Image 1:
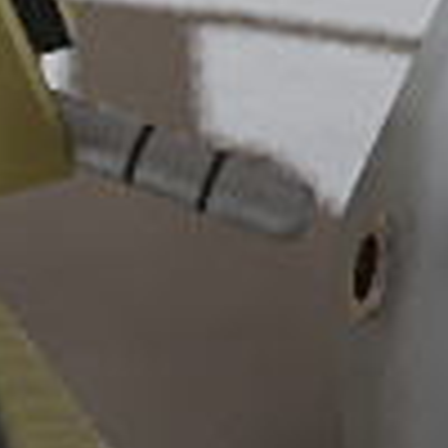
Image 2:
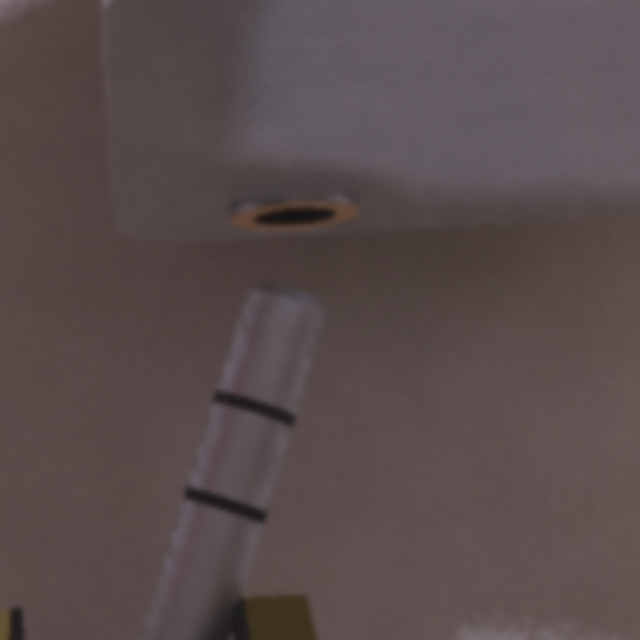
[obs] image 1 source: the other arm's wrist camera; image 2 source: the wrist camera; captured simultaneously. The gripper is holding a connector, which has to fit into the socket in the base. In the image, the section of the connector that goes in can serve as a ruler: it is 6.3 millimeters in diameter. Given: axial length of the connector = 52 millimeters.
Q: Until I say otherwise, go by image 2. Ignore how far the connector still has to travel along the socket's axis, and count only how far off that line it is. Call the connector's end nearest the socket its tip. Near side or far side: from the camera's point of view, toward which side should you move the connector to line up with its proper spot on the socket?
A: Far side
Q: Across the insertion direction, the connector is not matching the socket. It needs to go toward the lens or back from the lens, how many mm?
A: Back from the lens, 4 mm.
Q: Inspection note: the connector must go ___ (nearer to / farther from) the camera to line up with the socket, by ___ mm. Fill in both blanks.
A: Farther from, 4 mm
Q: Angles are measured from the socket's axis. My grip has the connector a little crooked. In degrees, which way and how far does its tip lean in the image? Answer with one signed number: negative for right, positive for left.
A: -22°
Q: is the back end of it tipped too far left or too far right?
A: left
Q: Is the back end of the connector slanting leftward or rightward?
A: It slants leftward.
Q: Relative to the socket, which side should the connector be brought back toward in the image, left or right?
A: Right
